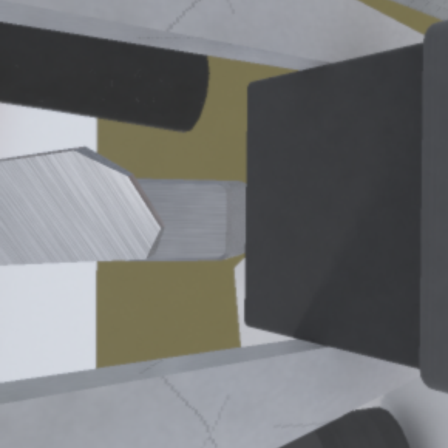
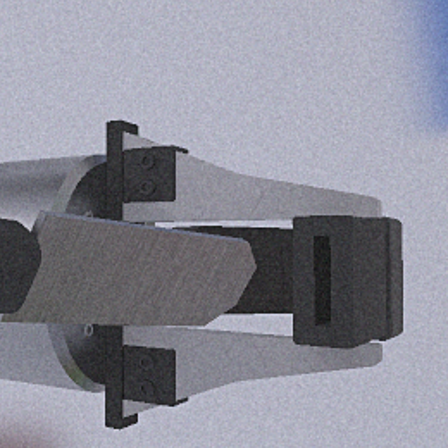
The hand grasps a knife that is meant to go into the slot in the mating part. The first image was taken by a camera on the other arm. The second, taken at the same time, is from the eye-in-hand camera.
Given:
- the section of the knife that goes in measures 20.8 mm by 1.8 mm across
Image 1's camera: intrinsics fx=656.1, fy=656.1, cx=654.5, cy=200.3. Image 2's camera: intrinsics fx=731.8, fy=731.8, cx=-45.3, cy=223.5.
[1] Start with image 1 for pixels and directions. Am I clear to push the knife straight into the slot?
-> Not yet. Tilt the knife's back end 4 degrees toward the top of the picture and 14 degrees to the far side, pivoting on its tip. Roll it 30 degrees counterclockwise, as seen from its back end. Shift the knife 6.9 mm to the far side. Then push it straight in.
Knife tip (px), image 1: (147, 201)
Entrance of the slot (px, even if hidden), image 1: (299, 204)
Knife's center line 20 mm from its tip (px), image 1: (73, 208)
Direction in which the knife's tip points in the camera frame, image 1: [0.93, -0.06, -0.37]
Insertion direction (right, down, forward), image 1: [0.81, 0.00, -0.58]
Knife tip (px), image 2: (244, 285)
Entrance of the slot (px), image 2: (322, 281)
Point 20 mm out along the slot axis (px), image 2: (299, 283)
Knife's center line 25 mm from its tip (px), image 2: (171, 279)
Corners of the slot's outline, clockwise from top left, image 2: (313, 235), (330, 235), (331, 327), (314, 326)
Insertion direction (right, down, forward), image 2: [0.65, 0.03, 0.76]
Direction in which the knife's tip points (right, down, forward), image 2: [0.81, 0.09, 0.58]
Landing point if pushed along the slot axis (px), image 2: (293, 281)
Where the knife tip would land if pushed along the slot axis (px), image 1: (246, 201)
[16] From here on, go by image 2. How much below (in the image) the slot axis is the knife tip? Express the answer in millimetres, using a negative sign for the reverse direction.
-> 0.2
